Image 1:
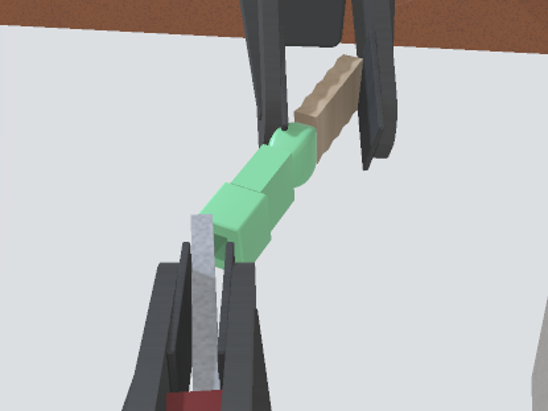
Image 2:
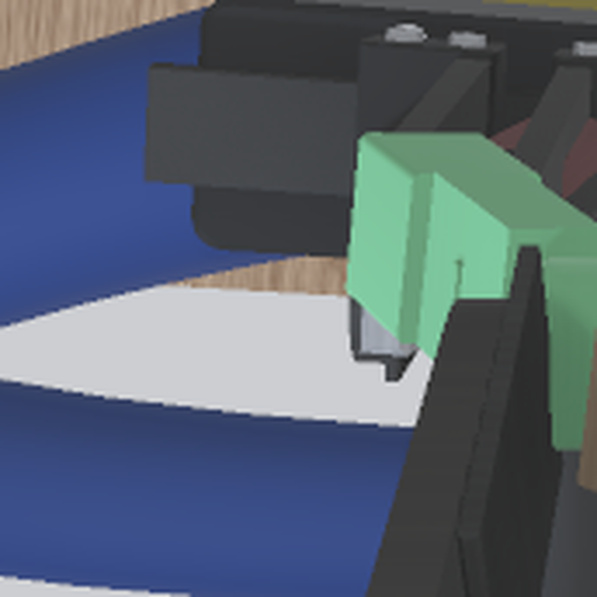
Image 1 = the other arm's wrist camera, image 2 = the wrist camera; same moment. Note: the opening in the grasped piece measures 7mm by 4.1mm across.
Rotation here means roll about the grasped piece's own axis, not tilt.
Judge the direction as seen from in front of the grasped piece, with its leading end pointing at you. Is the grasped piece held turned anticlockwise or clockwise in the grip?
Anticlockwise
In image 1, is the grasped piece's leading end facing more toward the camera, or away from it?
Toward
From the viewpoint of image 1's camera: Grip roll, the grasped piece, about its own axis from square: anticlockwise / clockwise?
Anticlockwise
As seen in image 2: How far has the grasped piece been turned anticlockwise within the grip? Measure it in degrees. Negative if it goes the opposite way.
-10
